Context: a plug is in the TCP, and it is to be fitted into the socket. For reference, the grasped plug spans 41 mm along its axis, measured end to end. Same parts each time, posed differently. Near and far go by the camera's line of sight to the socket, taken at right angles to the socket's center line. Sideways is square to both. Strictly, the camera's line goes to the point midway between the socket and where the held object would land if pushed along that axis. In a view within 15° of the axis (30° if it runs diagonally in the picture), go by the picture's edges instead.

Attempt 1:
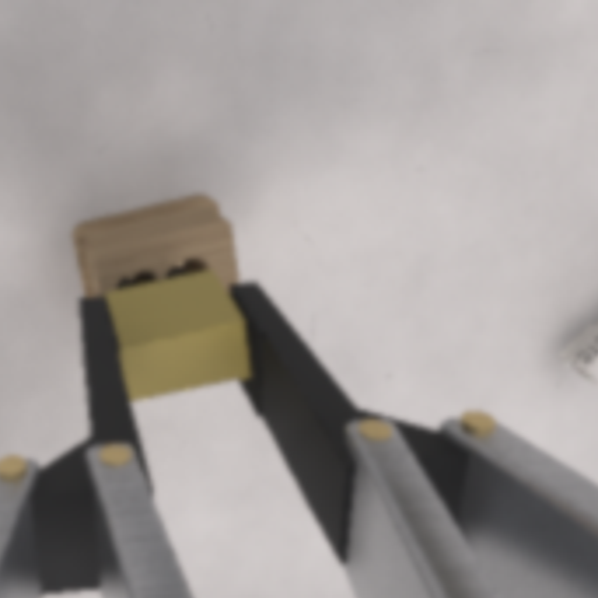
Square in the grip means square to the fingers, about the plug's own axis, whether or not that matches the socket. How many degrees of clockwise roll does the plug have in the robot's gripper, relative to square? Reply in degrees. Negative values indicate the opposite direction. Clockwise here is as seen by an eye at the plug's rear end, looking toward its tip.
-7.6

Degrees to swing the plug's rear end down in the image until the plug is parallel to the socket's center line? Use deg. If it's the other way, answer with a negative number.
-5.6
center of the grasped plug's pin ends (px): [151, 280]

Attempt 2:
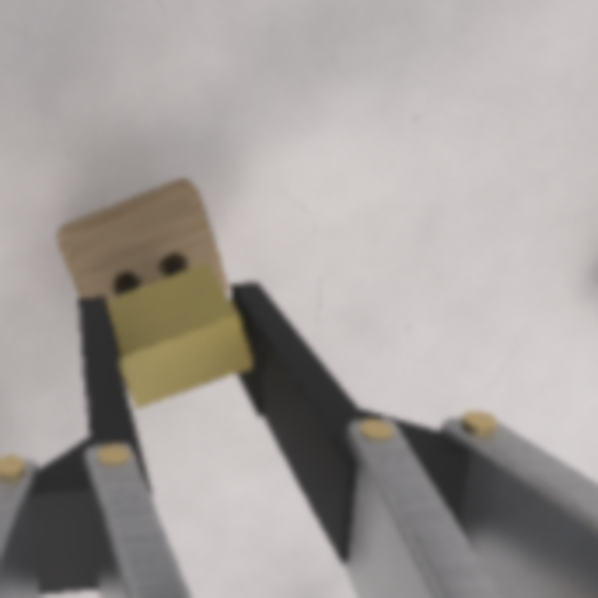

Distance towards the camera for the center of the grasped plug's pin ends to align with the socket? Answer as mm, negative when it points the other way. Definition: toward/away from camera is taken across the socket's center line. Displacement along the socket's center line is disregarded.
0.1

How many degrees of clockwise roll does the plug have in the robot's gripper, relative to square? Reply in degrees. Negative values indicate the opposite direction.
-17.1

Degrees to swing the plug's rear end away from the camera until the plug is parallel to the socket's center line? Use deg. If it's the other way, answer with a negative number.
0.0
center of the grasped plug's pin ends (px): [151, 280]

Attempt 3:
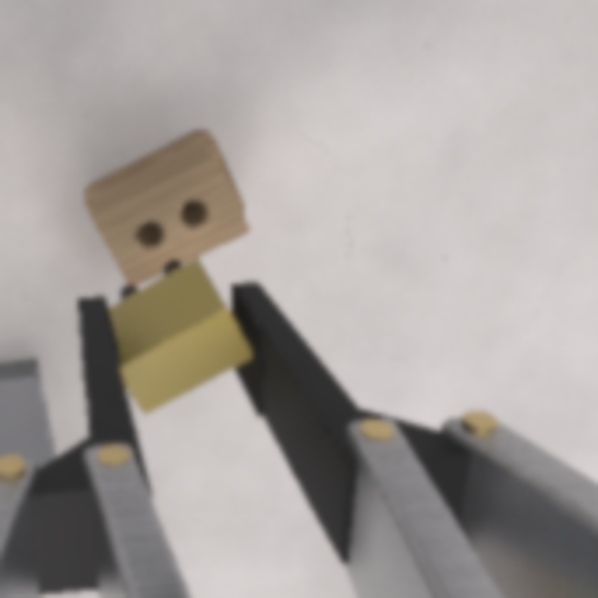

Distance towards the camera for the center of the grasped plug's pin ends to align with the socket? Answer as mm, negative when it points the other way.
5.8

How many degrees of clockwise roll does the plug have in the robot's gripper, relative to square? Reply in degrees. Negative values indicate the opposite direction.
-27.0
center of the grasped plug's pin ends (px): [150, 280]

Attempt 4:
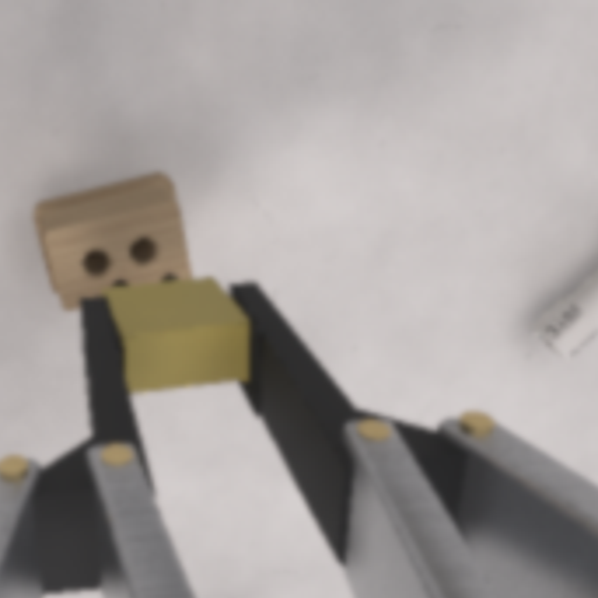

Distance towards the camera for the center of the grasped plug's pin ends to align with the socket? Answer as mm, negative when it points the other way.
4.9

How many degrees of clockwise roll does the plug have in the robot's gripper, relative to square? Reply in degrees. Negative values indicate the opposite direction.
0.0
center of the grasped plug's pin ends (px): [144, 285]

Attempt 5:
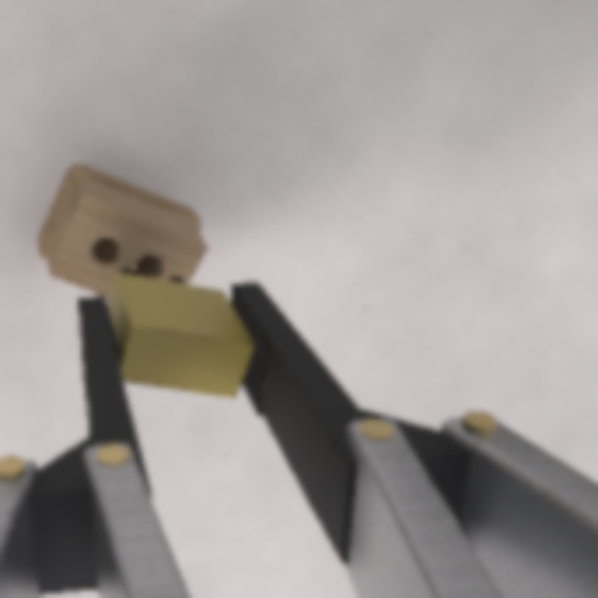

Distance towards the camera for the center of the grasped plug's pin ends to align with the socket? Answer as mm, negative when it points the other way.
4.5

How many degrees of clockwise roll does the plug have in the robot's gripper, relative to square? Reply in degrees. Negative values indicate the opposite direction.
15.7

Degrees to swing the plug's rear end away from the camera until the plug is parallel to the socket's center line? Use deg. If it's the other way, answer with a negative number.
0.0
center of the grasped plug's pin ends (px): [151, 280]
